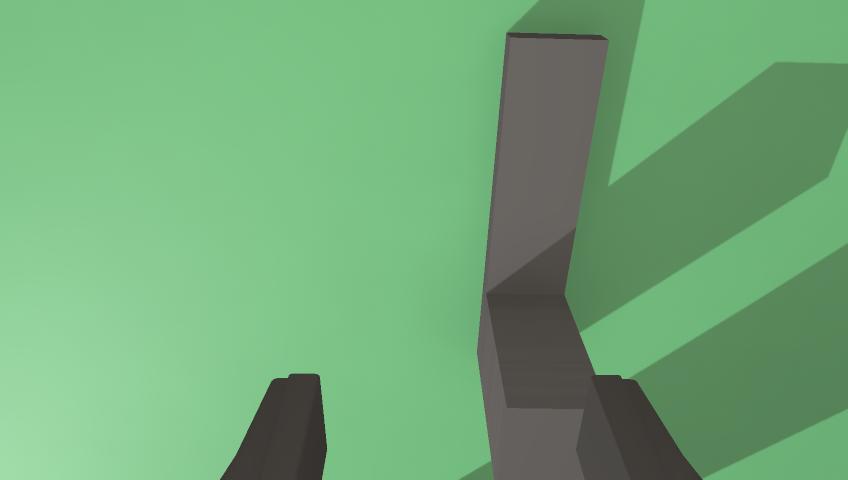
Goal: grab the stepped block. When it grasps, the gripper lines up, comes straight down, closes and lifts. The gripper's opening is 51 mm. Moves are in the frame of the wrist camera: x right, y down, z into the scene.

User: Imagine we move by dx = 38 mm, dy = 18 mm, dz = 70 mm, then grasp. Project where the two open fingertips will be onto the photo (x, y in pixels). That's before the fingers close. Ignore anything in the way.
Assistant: (481, 402) and (640, 403)

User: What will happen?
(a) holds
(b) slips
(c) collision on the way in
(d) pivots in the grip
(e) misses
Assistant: a

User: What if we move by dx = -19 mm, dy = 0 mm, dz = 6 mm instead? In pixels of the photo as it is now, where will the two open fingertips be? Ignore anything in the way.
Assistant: (239, 403) and (484, 404)

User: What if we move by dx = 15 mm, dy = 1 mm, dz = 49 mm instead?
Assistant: (407, 362) and (586, 363)

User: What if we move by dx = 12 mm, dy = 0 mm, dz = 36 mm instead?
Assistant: (395, 370) and (589, 371)

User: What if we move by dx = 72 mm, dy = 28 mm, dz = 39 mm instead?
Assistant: (619, 473) and (810, 473)

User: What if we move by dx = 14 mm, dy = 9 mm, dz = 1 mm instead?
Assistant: (395, 454) and (650, 454)

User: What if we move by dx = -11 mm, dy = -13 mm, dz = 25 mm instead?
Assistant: (298, 326) and (510, 327)

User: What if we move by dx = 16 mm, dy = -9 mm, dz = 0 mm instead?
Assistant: (407, 368) and (665, 369)
